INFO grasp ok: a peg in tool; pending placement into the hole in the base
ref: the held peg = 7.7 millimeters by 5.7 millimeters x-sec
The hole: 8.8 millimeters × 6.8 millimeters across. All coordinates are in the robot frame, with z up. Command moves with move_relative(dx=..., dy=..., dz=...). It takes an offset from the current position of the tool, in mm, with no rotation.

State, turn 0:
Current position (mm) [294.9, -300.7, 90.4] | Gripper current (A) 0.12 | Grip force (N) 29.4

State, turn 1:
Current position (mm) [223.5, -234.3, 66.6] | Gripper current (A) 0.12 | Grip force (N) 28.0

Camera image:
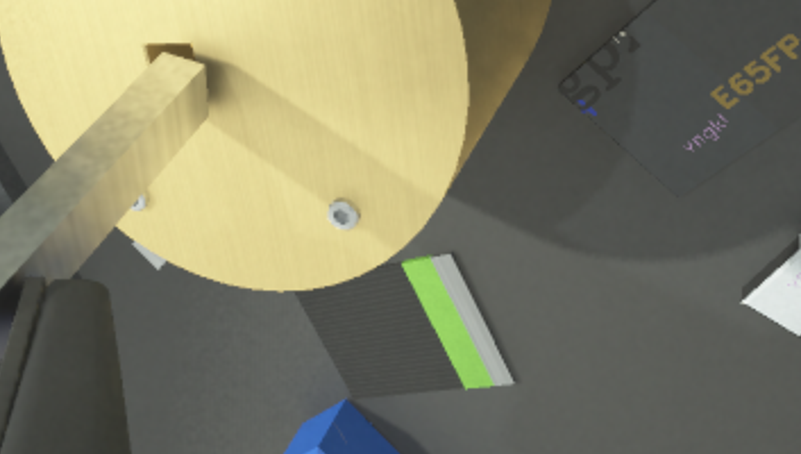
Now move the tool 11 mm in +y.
move_relative(dx=0.0, dy=11.0, dz=0.0)

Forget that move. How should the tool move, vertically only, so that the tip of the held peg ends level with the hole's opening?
move_relative(dx=0.0, dy=0.0, dz=-1.8)
